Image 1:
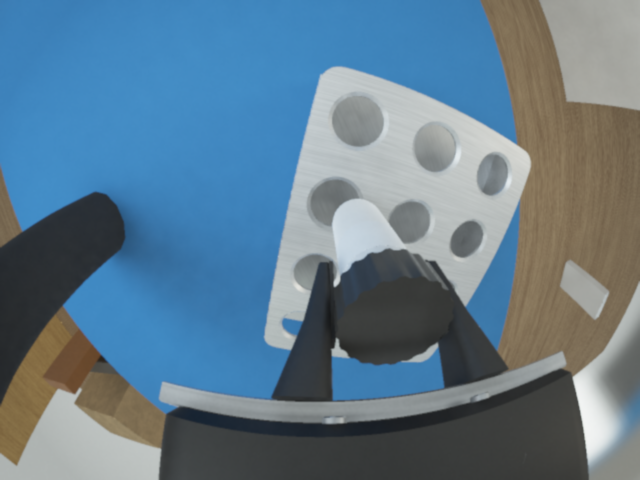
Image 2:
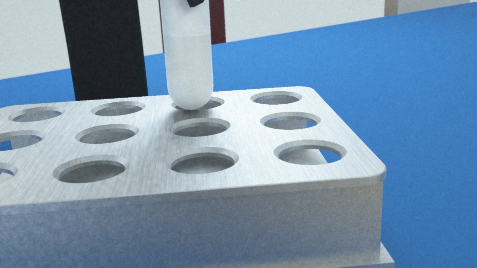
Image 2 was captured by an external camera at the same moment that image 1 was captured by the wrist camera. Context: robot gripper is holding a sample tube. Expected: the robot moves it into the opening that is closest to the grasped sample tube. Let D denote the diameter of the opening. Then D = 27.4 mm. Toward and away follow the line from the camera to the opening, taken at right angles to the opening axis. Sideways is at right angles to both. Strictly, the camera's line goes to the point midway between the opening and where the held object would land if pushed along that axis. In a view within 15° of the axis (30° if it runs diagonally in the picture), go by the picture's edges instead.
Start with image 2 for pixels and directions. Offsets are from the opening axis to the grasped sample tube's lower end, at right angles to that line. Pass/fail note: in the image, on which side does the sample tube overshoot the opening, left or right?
Left

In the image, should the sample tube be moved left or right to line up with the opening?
Right

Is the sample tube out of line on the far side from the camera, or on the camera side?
On the camera side, 11.9 mm.

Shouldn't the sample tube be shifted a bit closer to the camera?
No

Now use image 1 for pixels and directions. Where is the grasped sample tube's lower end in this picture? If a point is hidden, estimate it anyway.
[354, 216]

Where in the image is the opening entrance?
[335, 204]

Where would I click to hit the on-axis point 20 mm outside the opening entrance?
[338, 217]

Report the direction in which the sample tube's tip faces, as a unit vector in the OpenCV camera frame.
[-0.01, -0.42, 0.91]

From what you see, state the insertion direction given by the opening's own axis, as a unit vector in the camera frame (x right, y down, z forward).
[-0.02, -0.42, 0.91]

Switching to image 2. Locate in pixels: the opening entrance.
[198, 102]

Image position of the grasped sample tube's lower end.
[192, 108]

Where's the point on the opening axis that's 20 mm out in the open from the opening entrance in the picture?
[195, 69]

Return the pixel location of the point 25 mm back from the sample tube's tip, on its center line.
[188, 65]

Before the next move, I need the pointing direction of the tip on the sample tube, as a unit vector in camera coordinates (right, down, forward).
[0.04, 0.95, 0.31]

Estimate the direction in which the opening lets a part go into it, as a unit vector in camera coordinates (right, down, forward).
[0.05, 0.95, 0.32]

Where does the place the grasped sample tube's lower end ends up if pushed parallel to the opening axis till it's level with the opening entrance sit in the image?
[192, 108]

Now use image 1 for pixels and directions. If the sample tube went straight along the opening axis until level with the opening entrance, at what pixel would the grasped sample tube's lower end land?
[354, 216]
